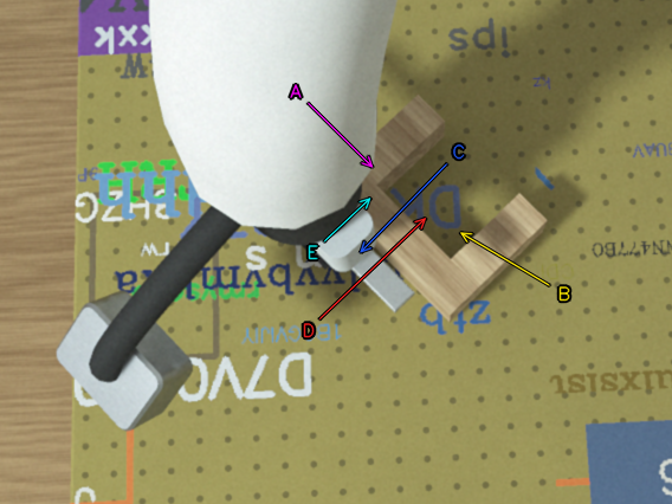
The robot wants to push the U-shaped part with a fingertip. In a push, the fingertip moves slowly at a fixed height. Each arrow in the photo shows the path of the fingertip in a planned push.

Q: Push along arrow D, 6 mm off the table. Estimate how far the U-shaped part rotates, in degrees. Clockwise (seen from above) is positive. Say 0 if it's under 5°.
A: 0
